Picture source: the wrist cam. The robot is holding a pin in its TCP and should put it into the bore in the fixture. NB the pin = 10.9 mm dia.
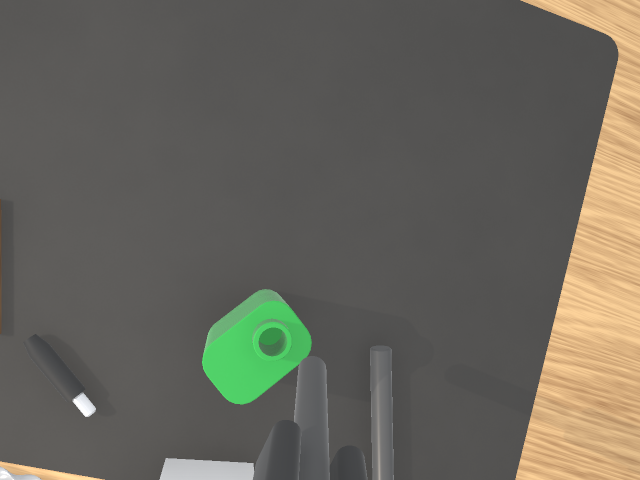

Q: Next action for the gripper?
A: Swing the pin's back end 9.9 deg to the right and 11.3 deg toward the top of the picture, pivoting on its tip. Move the pin 15.1 mm to the left and 10.3 mm toward the top of the picture. Then guide it straight in.
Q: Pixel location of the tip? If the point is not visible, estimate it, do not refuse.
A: [312, 368]
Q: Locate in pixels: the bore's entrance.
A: [273, 341]
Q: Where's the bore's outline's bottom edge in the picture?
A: [273, 356]
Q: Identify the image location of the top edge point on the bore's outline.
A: [273, 327]
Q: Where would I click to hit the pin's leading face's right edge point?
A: [324, 368]
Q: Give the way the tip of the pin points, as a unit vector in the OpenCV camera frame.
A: [0.00, -0.20, 0.98]
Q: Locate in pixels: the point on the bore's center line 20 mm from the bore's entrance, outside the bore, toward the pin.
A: [277, 353]
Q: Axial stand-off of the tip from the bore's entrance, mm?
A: Hard to tell from nearly end-on: roughly 0 to 14 mm. A side view would settle it.
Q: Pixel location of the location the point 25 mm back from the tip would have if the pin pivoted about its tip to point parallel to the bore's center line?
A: [324, 387]
